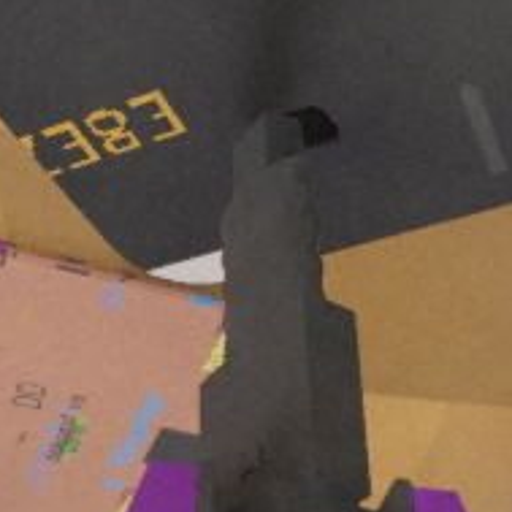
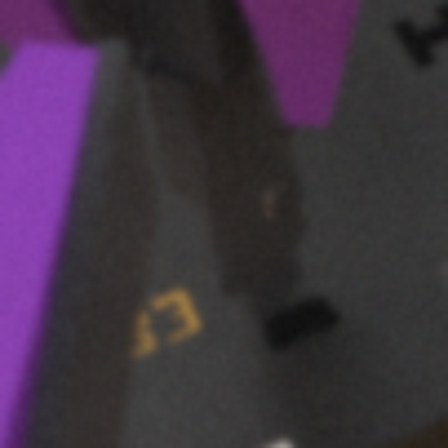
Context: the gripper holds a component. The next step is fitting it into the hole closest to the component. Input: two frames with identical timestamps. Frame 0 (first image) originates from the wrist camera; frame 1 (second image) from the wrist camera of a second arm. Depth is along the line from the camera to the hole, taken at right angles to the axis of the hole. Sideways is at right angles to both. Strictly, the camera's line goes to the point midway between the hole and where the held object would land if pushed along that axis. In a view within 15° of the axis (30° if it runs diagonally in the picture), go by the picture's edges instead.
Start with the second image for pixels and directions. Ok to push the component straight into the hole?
No. Swing the component's rear end 4° left, pivoting on its tip. Roll it 31° clockwise, as seen from its rear end. Move the component 0.2 cm right and 0.2 cm closer to the camera. Then guide it straight in.
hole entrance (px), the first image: (294, 132)
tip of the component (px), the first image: (264, 137)
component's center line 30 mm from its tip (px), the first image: (277, 427)
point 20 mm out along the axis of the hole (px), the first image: (290, 314)
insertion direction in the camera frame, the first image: [0.02, -0.89, 0.46]
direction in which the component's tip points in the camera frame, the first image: [-0.04, -0.87, 0.49]
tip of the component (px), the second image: (269, 297)
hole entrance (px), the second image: (298, 320)
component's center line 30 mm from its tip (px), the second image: (233, 93)
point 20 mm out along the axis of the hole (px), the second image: (265, 200)
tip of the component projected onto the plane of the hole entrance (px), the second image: (272, 309)
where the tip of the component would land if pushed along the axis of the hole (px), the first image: (264, 119)

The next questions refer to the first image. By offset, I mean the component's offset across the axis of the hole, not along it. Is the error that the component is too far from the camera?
No

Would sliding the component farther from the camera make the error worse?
No
